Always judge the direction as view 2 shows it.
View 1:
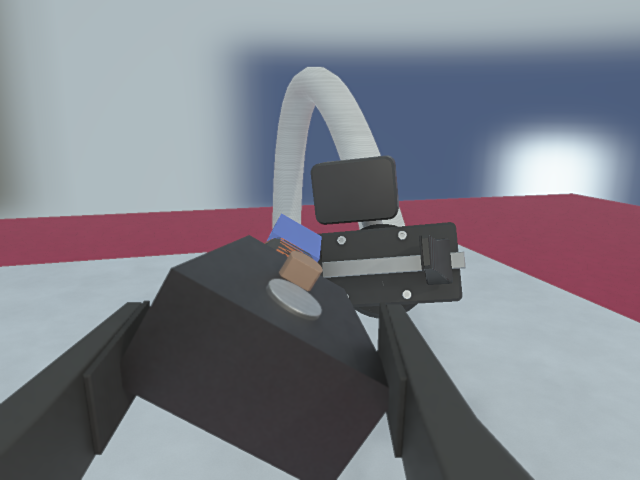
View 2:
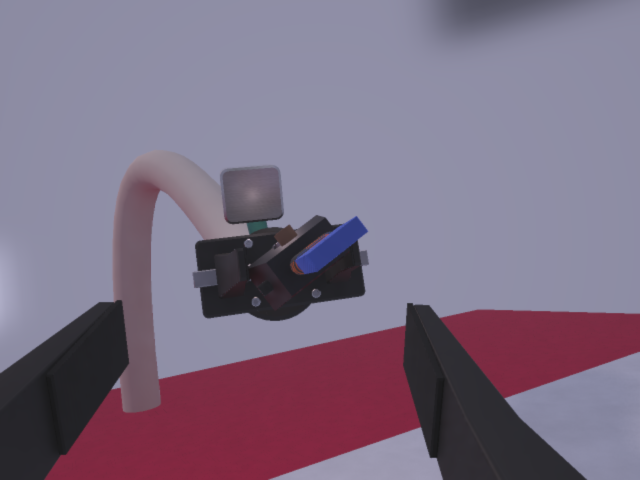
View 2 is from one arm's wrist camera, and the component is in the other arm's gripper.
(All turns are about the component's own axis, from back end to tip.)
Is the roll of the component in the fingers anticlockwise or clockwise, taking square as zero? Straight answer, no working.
Anticlockwise

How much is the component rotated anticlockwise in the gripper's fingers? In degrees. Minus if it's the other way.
30
